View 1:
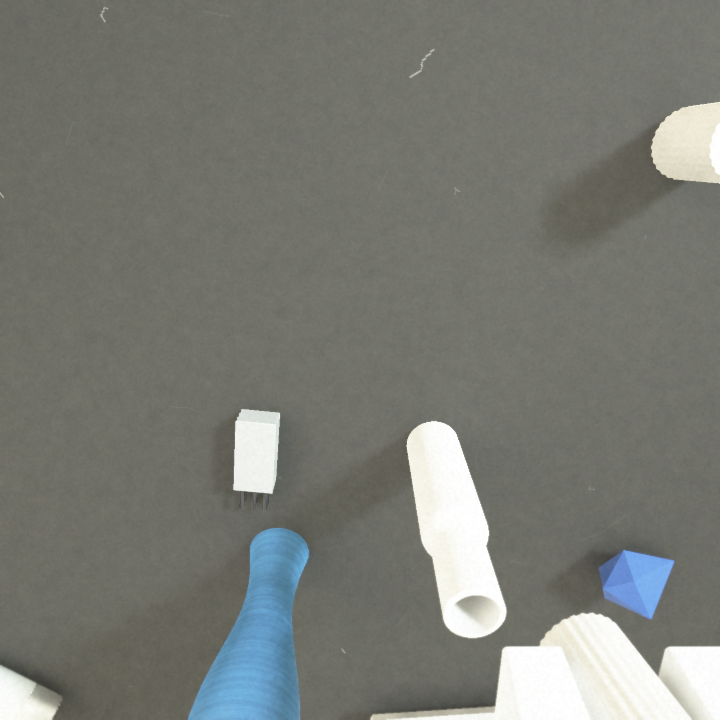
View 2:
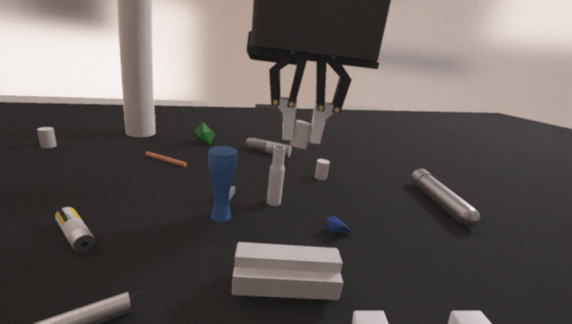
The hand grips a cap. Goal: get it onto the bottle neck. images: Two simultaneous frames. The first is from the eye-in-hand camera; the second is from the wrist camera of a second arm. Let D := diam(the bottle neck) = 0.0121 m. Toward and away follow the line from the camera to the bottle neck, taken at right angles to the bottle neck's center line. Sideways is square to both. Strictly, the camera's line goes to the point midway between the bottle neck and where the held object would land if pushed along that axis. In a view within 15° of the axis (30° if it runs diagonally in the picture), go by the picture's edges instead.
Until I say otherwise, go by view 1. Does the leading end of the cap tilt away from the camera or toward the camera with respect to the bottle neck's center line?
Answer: away

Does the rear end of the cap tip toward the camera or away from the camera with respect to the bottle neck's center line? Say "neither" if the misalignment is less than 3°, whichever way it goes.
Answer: neither

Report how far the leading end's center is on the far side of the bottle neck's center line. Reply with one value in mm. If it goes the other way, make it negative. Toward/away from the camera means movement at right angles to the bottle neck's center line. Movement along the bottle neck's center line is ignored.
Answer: 10.0

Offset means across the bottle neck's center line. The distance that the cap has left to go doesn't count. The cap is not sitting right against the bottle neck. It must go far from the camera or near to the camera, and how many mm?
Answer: Near to the camera, by 10.0 mm.

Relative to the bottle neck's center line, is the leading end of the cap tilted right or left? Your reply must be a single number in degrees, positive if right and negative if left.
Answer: -9

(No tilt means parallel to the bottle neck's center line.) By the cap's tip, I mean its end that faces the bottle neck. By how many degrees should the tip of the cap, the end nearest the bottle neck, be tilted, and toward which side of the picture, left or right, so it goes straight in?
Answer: 9° to the right

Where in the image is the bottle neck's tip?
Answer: x=474, y=614

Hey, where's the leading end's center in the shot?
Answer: x=579, y=651

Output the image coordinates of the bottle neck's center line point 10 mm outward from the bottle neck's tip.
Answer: x=485, y=660

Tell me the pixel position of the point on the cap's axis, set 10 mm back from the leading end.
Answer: x=609, y=697

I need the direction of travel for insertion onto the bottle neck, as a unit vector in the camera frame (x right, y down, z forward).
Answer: [0.00, -0.36, 0.93]

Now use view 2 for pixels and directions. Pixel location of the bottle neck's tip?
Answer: x=279, y=147

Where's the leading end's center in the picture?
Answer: x=298, y=145

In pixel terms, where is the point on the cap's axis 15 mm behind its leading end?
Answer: x=302, y=131

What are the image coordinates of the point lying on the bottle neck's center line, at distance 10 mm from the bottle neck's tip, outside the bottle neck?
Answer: x=280, y=137

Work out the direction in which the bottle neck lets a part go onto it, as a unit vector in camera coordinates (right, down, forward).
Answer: [-0.11, 0.93, 0.36]

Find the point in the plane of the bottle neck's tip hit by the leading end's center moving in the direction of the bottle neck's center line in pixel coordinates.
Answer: x=297, y=150

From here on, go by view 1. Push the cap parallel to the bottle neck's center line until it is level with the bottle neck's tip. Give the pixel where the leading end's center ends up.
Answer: x=569, y=629

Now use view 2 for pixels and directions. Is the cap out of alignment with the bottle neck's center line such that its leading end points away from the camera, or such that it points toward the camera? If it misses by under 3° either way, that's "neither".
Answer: toward

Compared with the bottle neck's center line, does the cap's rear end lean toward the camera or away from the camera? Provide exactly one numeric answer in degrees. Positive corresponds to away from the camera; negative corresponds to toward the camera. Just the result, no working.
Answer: 5
